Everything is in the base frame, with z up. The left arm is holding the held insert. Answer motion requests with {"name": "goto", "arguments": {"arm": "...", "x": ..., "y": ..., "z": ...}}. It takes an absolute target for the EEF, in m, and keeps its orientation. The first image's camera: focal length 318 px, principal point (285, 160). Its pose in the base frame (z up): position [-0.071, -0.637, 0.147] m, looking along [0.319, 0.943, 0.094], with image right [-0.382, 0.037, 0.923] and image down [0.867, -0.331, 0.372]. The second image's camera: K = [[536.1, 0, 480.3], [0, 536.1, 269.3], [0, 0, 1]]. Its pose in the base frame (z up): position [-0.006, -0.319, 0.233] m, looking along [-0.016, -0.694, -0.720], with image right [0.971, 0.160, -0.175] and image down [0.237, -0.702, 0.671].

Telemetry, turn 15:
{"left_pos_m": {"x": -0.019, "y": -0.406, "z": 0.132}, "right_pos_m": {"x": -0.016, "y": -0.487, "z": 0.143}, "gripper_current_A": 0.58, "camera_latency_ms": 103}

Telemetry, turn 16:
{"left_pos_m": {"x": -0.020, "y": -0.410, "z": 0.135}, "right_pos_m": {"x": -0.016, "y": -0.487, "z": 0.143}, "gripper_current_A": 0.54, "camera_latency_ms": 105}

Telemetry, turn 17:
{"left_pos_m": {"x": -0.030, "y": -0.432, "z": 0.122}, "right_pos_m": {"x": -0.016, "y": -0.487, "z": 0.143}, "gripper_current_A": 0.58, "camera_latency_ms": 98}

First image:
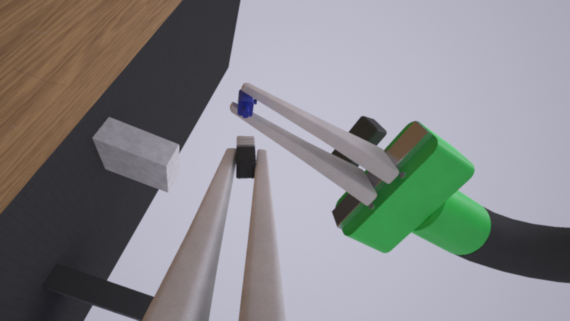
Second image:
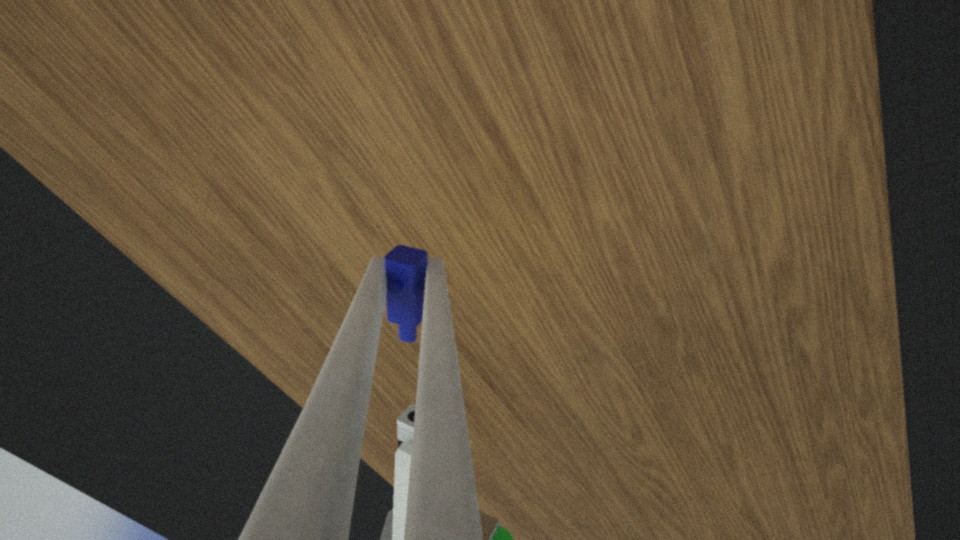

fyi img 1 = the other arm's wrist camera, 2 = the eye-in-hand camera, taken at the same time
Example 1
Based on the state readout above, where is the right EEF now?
{"x": -0.016, "y": -0.487, "z": 0.143}
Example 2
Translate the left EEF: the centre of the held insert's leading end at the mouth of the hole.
{"name": "goto", "arguments": {"arm": "left", "x": -0.022, "y": -0.462, "z": 0.130}}
